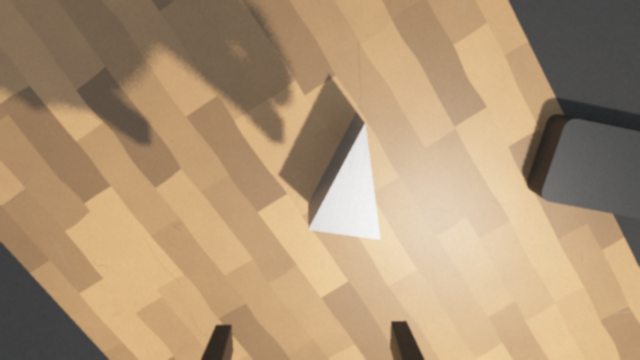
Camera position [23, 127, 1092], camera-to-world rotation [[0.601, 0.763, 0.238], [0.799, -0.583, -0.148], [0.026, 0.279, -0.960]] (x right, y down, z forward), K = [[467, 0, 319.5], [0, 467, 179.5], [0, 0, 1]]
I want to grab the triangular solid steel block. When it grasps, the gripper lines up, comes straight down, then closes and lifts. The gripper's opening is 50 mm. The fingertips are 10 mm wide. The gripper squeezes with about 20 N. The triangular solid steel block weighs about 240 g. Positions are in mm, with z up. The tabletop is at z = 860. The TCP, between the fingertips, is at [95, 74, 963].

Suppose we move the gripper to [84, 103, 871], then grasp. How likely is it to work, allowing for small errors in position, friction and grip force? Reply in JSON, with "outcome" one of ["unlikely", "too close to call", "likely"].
{"outcome": "likely"}

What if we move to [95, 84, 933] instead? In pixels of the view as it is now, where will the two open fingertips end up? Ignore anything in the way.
[264, 276] and [397, 273]

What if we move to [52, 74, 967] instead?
[135, 244] and [309, 241]
